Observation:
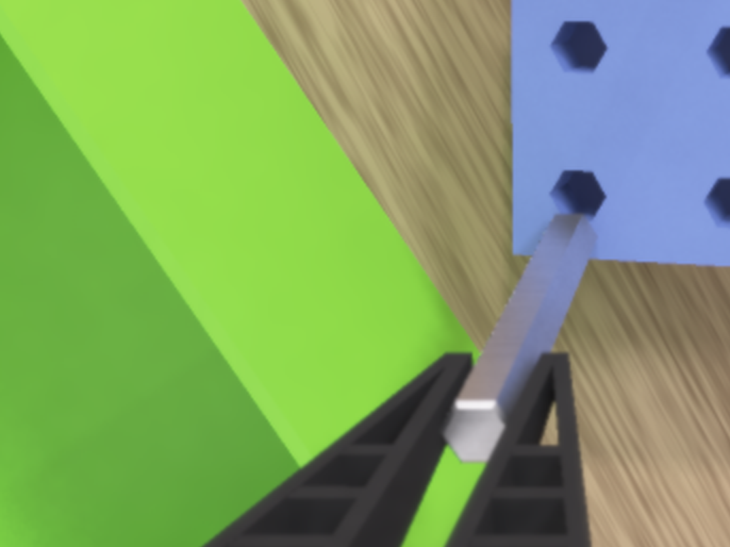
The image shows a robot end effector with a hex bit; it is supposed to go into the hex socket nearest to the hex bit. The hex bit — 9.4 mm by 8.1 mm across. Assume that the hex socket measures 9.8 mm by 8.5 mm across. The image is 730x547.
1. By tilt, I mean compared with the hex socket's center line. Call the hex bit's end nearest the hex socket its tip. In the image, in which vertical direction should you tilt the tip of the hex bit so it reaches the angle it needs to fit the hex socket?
Down
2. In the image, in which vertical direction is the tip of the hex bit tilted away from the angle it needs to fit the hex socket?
Up
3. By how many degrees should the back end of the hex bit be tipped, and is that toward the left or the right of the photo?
6°, toward the left.
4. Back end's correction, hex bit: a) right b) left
b
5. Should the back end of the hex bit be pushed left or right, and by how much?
Left, 6°
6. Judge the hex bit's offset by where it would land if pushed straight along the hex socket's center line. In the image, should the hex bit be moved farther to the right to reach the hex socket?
Yes
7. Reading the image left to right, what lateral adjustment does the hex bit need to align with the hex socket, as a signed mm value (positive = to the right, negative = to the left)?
+1.2 mm
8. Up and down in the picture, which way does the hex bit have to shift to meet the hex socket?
Up
